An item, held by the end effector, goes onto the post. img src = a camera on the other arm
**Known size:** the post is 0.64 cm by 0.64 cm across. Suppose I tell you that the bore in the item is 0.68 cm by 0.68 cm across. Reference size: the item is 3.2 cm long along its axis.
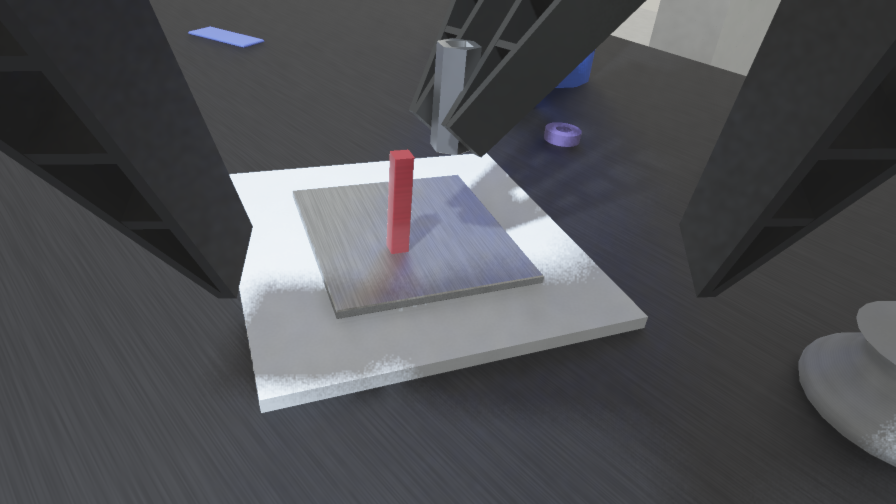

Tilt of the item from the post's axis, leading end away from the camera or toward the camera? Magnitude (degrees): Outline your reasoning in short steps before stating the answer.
If it were straight, the item would be seen about 66° from end-on
It's seen about 67° from end-on
Its upper end leans 67 - 66 = 1° away from the camera, so its leading end points toward the camera
Answer: toward, 1°
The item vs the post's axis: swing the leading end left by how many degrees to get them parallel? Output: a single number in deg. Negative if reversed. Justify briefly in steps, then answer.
Leading end at (450, 147)
30 mm back along its center line: (458, 51)
If it were straight, that would be at (459, 51)
The difference has a component of 0.8 px left
At about 3.45 px/mm, that's 0.8 / 3.45 = 0.2 mm
Its upper end leans asin(0.2 / 30) = 0° that way
Answer: 0
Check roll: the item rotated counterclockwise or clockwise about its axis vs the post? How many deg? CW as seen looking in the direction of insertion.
clockwise, 4°
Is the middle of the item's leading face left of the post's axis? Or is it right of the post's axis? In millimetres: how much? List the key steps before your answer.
Leading end at (450, 147), post at (402, 154)
Gap along the axis ≈ 2.9 mm
Pushed straight on, it lands at (449, 155)
Its miss has a component of 47.5 px right
Scale that way ≈ 3.17 px/mm
Offset = 47.5 / 3.17 = 15.0 mm
Answer: right, 15.0 mm
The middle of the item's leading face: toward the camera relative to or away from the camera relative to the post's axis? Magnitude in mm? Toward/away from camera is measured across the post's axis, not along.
away, 1.8 mm
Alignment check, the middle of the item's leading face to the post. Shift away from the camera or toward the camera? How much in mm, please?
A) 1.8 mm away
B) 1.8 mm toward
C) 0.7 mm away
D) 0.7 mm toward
B
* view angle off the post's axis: 65°
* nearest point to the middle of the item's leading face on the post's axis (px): (402, 146)
